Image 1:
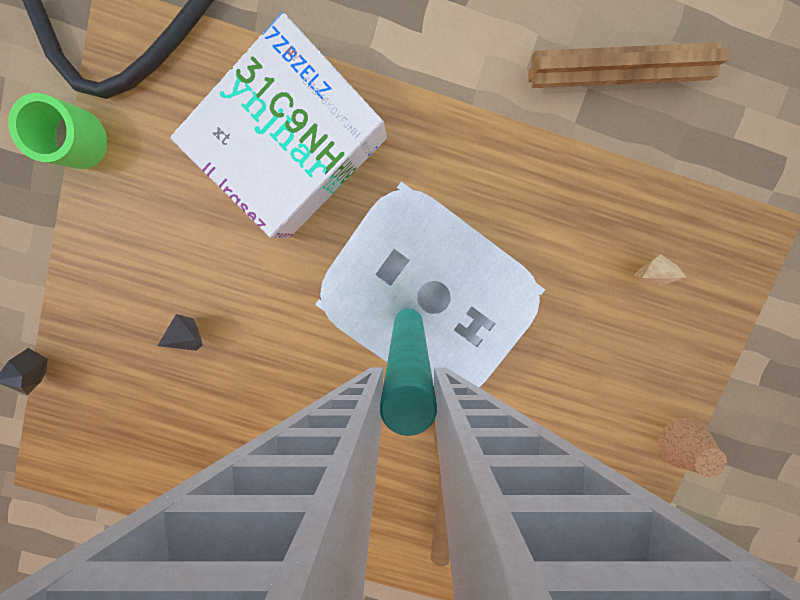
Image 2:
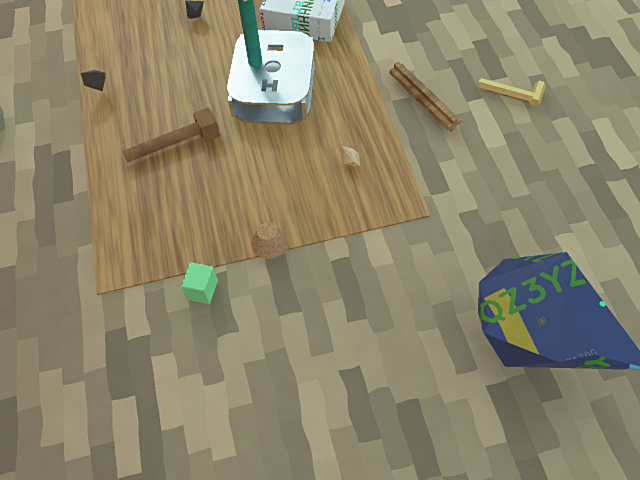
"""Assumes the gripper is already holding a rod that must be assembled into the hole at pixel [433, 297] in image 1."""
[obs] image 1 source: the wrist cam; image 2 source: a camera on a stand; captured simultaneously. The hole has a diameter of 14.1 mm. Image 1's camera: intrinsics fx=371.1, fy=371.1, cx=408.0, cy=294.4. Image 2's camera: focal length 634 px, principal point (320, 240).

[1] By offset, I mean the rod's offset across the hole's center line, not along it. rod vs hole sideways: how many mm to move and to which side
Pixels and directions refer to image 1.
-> 10.7 mm, right

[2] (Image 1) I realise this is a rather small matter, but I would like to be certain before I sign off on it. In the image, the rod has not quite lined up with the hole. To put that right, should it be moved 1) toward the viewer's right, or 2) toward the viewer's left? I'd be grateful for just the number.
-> 1

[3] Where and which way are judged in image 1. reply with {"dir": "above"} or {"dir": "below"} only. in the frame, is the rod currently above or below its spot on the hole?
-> {"dir": "below"}

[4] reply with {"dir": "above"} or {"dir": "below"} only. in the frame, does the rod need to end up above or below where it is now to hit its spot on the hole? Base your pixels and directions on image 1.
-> {"dir": "above"}
